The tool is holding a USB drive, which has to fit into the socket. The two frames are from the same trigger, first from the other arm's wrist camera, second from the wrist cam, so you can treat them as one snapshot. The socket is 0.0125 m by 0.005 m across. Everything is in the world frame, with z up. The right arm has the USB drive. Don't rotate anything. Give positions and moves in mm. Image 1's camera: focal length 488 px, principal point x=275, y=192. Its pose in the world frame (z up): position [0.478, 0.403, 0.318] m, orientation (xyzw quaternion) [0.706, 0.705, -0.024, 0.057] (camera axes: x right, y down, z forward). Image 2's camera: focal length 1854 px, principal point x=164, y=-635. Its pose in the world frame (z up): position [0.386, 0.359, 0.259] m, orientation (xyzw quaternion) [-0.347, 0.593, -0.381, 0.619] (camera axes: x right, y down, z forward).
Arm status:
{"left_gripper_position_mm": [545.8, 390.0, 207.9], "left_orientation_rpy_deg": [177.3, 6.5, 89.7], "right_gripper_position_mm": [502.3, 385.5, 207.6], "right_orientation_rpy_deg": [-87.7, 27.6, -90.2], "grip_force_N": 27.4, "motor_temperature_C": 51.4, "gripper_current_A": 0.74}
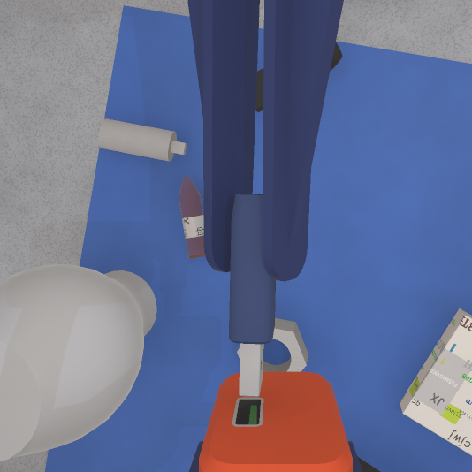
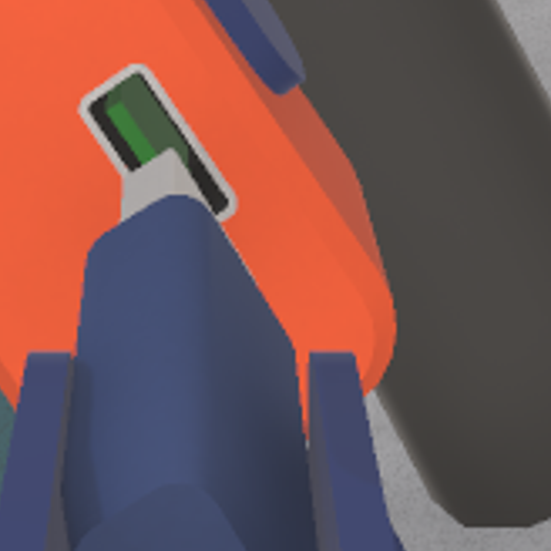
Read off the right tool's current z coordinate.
207.6 mm
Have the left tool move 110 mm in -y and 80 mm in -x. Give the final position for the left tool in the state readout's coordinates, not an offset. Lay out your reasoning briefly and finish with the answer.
Now at [545.8, 390.0, 207.9]
Move by [-80.0, -110.0, 0.0]
x: 545.8 - 80.0 = 465.8
y: 390.0 - 110.0 = 280.0
z: 207.9 + 0.0 = 207.9
=> [465.8, 280.0, 207.9]
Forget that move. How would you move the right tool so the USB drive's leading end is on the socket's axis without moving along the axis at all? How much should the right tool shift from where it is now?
[-0.2, 0.1, 4.7]
